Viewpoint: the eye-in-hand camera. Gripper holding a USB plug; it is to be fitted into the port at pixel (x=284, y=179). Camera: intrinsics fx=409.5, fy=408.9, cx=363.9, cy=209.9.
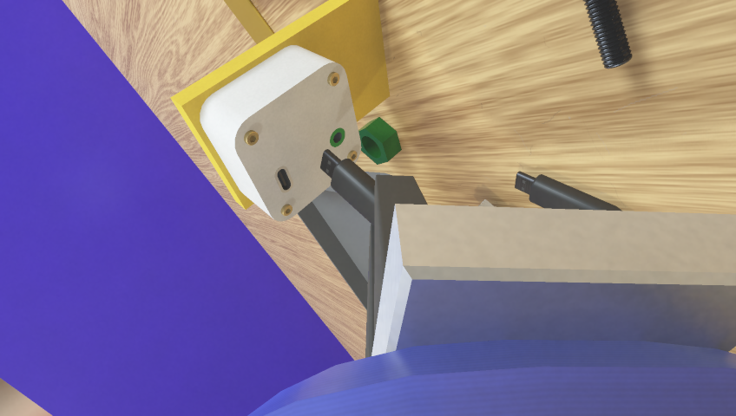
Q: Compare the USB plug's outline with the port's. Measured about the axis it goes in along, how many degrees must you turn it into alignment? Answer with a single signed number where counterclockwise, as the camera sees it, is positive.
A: +16 degrees

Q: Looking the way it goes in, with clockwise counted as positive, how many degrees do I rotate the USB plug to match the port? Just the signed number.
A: -16

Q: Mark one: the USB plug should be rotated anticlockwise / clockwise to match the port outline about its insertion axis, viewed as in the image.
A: anticlockwise

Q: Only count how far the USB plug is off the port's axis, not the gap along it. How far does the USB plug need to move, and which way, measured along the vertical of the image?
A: 12.5 mm toward the bottom

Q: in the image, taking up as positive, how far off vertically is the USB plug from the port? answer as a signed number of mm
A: +12.5 mm

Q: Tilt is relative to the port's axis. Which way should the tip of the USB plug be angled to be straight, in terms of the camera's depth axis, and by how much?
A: Away from the camera, 13°

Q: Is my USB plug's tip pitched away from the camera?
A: No.

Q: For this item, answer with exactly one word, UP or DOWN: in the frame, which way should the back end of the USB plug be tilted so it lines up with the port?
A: UP

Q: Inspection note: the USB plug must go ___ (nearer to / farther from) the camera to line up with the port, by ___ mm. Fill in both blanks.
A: Nearer to, 1.5 mm

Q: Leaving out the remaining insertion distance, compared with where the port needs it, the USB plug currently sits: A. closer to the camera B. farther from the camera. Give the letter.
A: B

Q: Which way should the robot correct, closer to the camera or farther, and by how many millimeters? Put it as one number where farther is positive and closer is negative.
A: -1.5 mm
